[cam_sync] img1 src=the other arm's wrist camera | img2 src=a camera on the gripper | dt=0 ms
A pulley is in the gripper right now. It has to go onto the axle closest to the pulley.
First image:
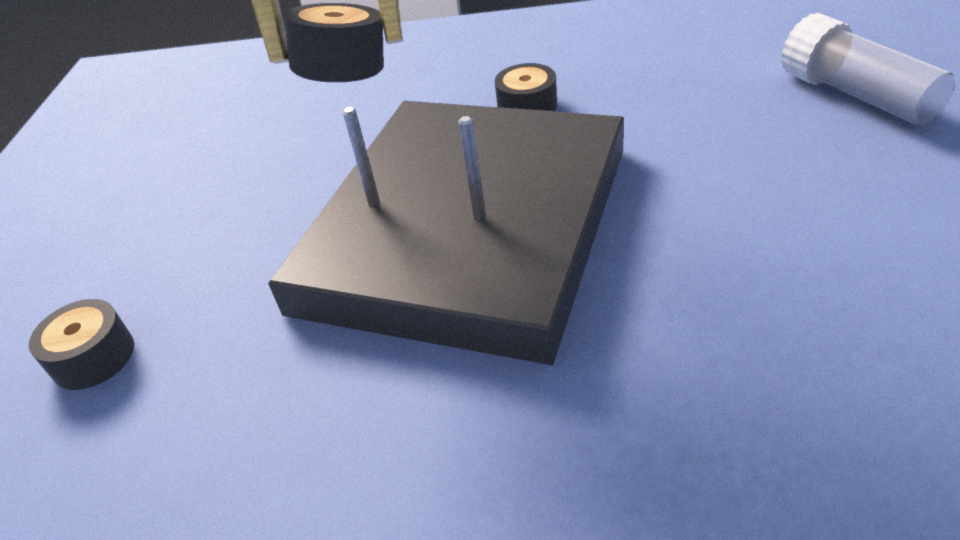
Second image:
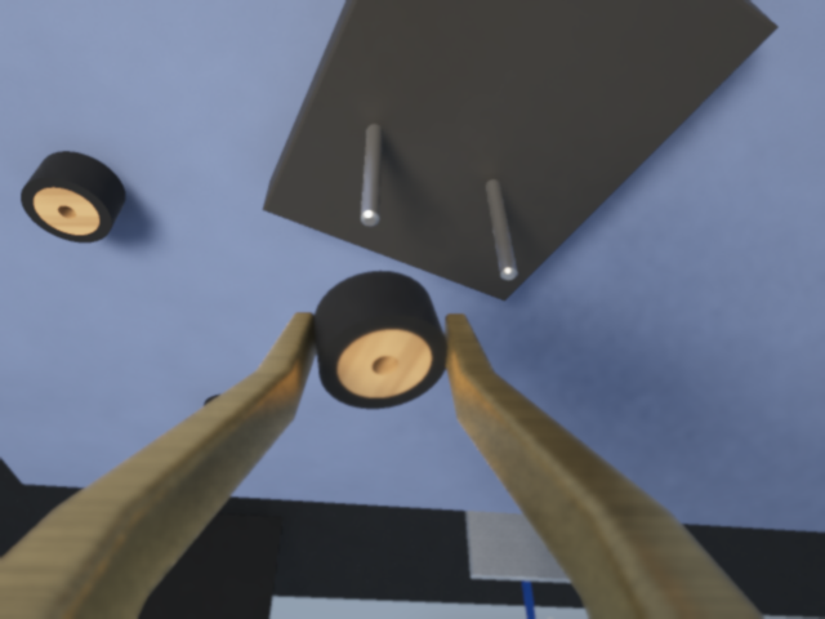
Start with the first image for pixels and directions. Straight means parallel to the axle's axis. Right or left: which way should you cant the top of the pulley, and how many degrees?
Left, 12 degrees
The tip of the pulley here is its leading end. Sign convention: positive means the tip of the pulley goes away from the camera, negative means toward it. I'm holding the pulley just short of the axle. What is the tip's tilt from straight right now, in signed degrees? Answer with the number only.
-8
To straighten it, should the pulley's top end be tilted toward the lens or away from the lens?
Toward the lens, 8 degrees.
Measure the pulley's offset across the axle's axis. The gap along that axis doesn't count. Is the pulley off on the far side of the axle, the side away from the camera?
No
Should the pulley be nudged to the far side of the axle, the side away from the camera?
Yes
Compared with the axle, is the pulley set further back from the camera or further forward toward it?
Further forward
